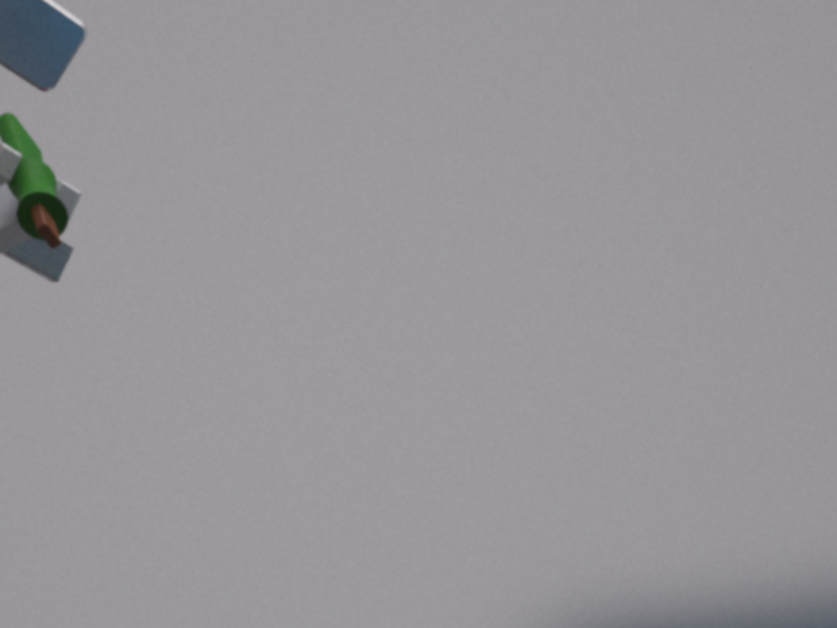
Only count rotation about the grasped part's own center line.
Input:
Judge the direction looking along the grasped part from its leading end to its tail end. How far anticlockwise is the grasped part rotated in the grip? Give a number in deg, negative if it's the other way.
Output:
-21
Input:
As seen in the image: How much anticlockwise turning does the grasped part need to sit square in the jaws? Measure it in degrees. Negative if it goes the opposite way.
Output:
+21
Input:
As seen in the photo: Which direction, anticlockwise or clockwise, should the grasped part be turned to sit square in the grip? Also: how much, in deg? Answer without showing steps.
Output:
21° anticlockwise
